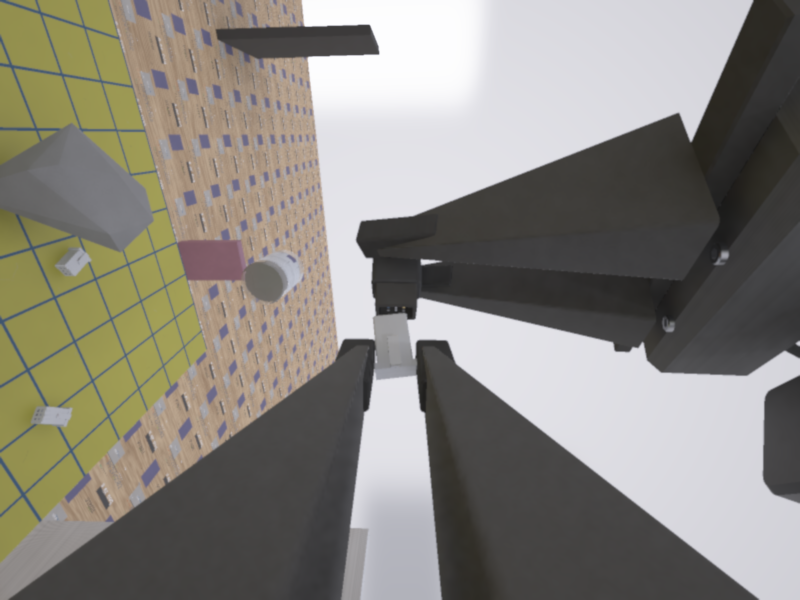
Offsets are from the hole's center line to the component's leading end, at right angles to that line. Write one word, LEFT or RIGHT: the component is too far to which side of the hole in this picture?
LEFT
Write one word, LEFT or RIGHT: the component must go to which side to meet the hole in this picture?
RIGHT
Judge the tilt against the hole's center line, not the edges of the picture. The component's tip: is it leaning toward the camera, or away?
away
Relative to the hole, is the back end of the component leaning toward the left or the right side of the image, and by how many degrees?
Toward the right side, 7.4 degrees
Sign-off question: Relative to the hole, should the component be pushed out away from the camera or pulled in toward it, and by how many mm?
Out away from the camera, 1.8 mm
